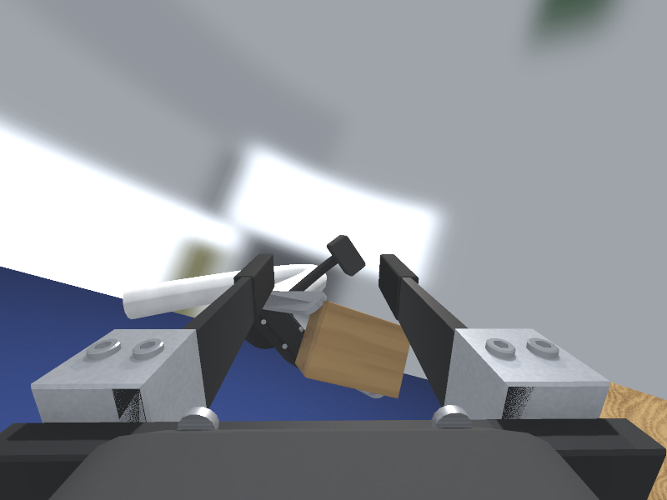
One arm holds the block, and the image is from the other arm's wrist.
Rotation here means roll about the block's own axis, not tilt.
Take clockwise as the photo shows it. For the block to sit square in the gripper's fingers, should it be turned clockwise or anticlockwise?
Clockwise
